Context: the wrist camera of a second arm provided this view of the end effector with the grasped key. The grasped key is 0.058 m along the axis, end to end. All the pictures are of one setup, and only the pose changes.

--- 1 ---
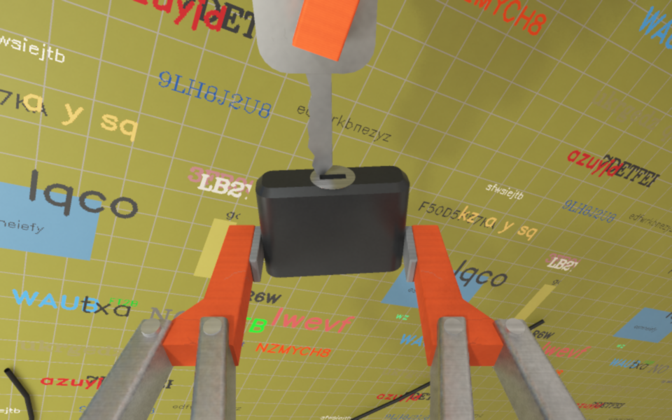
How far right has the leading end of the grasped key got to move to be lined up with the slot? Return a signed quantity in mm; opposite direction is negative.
3.4

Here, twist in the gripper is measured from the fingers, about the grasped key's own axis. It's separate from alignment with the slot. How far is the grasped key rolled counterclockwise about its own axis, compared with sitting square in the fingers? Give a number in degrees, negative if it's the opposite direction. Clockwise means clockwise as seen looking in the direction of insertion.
-5

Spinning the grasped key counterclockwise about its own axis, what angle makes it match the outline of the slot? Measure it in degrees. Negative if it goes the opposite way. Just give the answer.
5

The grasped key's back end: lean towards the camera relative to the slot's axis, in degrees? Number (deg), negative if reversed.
3
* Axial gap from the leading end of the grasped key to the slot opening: 0.2 mm

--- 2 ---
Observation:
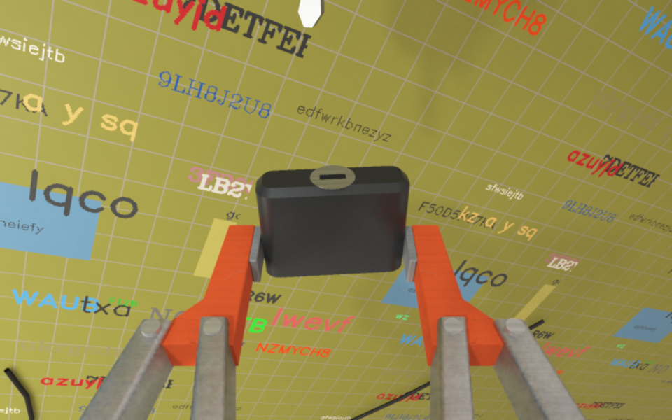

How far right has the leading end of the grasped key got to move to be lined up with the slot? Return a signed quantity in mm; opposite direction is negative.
4.8

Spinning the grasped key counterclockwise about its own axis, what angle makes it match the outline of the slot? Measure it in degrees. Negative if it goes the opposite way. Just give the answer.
30

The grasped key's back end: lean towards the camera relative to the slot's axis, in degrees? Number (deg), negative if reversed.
-2
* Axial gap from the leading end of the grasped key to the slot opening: 41.1 mm

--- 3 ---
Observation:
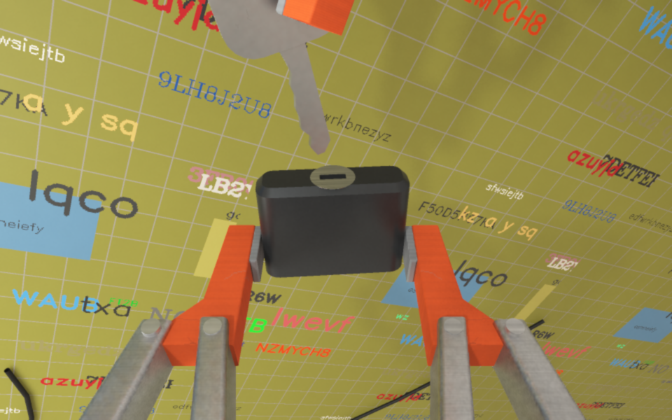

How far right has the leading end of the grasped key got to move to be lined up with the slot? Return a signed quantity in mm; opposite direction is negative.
3.3

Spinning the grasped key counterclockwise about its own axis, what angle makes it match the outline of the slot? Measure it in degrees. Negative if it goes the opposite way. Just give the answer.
-16

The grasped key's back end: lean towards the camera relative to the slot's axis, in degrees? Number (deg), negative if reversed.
6
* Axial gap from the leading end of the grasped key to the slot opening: 8.3 mm

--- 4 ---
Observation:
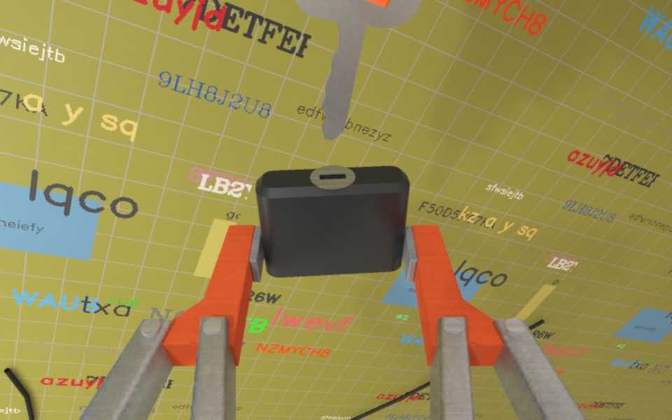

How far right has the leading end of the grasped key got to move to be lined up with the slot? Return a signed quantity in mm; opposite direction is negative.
0.9

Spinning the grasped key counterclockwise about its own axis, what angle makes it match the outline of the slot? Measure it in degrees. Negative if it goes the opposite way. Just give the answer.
0

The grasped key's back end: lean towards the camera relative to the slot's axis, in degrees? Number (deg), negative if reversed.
6
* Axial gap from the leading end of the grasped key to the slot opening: 14.1 mm

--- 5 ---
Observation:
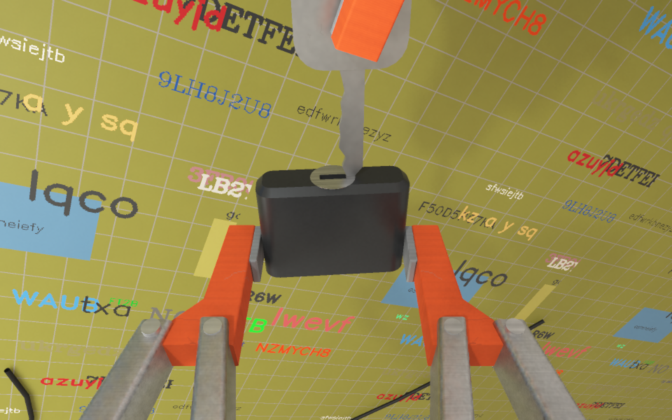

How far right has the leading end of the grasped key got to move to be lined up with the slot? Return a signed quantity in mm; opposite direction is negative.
-5.0

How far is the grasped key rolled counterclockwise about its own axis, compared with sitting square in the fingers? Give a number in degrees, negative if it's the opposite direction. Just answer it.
-4

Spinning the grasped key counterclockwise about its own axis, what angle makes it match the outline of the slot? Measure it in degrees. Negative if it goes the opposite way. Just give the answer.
0

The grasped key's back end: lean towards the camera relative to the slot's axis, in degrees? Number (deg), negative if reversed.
-3
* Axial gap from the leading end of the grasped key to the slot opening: 0.2 mm

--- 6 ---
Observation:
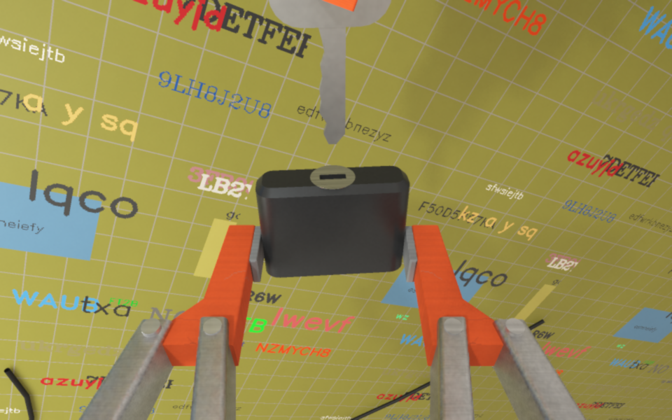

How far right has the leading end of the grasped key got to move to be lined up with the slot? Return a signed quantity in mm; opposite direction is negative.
0.0

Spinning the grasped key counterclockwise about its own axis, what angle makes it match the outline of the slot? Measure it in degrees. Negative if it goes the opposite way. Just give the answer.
0

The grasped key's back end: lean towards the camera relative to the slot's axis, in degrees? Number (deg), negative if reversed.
0
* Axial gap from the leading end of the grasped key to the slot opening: 10.9 mm
